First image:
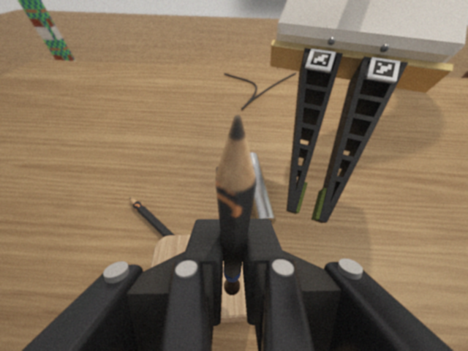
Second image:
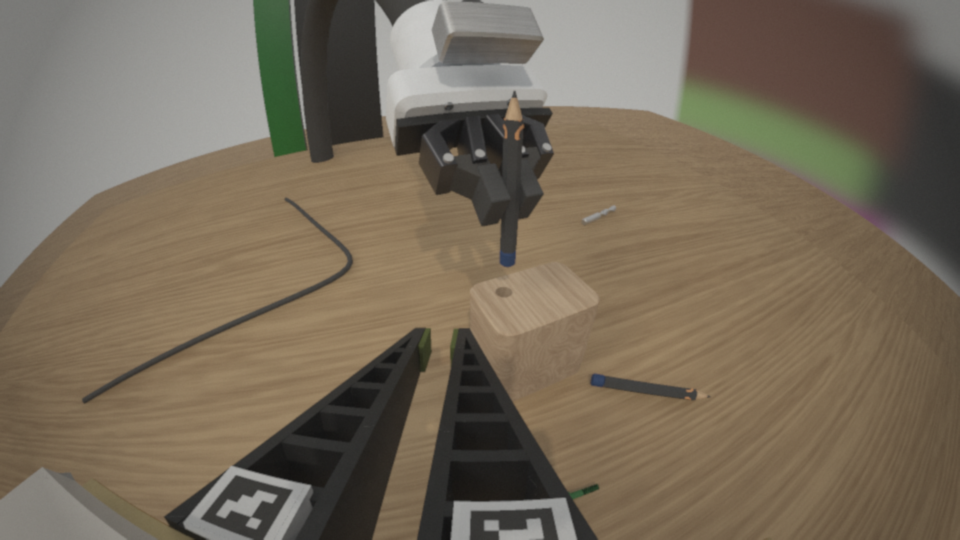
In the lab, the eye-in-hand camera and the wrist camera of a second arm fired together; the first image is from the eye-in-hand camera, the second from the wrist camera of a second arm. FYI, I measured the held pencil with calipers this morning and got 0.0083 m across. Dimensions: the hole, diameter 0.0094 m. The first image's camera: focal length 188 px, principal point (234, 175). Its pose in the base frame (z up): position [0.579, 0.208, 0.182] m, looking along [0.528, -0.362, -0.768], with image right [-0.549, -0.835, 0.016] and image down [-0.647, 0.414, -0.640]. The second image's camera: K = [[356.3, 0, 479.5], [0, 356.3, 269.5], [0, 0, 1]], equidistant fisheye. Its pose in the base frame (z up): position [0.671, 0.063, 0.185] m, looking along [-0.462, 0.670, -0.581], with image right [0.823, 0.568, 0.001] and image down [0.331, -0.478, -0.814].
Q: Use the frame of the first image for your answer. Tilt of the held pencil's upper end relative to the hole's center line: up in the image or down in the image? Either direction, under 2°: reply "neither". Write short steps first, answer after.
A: Bottom at (232, 272)
50 mm back along its center line: (233, 230)
If it were straight, that would be at (233, 230)
The difference has a component of 0.0 px down in the image
At about 3.39 px/mm, that's 0.0 / 3.39 = 0.0 mm
Its upper end leans asin(0.0 / 50) = 0° that way
Answer: neither

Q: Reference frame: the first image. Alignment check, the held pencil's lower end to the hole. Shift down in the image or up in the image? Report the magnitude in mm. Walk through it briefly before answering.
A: Bottom at (232, 272), hole at (232, 285)
Gap along the axis ≈ 20.2 mm
Pushed straight in, it lands at (231, 281)
Its miss has a component of 4.2 px up in the image
Scale that way ≈ 2.01 px/mm
Offset = 4.2 / 2.01 = 2.1 mm
Answer: Down, 2.1 mm

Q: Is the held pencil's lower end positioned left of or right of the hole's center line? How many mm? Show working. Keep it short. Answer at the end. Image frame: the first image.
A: Bottom at (232, 272), hole at (232, 285)
Gap along the axis ≈ 20.2 mm
Pushed straight in, it lands at (231, 281)
Its miss has a component of 0.1 px left
Scale that way ≈ 1.77 px/mm
Offset = 0.1 / 1.77 = 0.1 mm
Answer: Left, 0.1 mm
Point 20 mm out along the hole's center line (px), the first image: (232, 277)
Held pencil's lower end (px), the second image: (507, 263)
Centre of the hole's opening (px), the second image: (503, 292)
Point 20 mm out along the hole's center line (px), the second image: (505, 262)
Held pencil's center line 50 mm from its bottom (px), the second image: (511, 171)
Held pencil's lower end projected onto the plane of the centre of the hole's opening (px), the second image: (505, 294)
